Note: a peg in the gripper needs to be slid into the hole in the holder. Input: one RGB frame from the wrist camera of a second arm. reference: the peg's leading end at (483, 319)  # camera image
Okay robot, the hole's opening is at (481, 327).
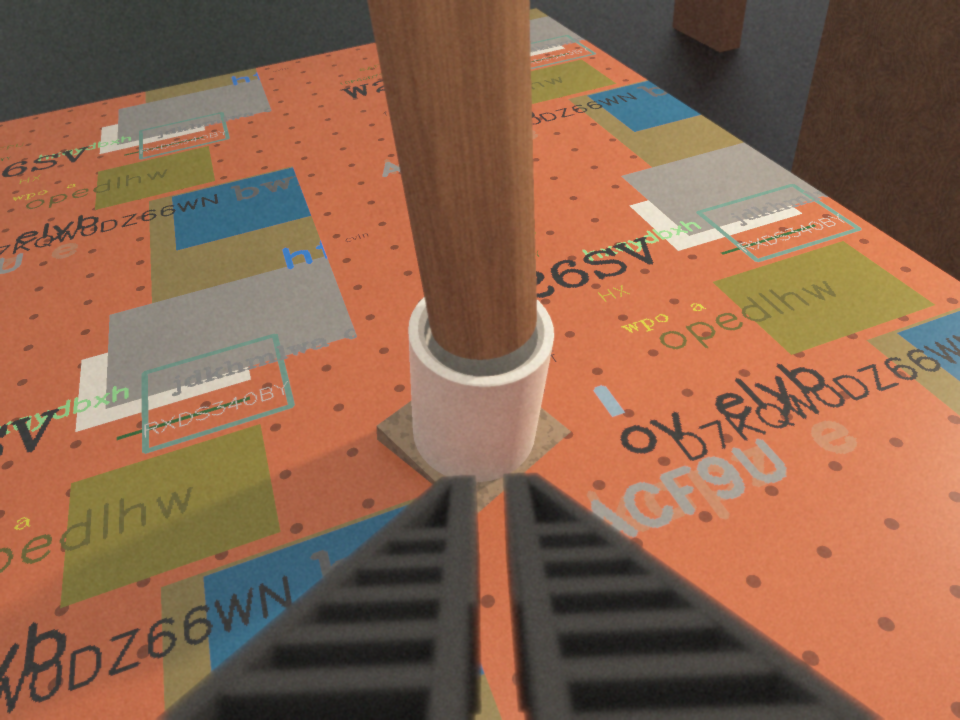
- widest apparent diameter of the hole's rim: 114 px
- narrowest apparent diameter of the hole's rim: 84 px
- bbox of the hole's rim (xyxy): [424, 287, 538, 372]
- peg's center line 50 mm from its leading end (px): (466, 166)
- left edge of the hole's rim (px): (424, 323)
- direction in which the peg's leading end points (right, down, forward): [0.08, 0.65, 0.75]
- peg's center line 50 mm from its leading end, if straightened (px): (494, 168)
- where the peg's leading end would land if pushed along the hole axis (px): (482, 326)
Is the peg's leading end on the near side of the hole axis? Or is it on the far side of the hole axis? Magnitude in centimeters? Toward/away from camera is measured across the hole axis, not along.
far side, 0.05 cm
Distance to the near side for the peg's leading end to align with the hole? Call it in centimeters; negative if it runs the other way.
0.05
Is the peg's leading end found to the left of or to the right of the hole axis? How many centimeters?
right, 0.03 cm
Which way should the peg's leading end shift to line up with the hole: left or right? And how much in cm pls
left, 0.03 cm
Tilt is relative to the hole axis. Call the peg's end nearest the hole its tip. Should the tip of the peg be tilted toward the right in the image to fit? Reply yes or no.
no
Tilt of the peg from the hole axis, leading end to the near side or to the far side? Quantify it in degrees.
near side, 1°
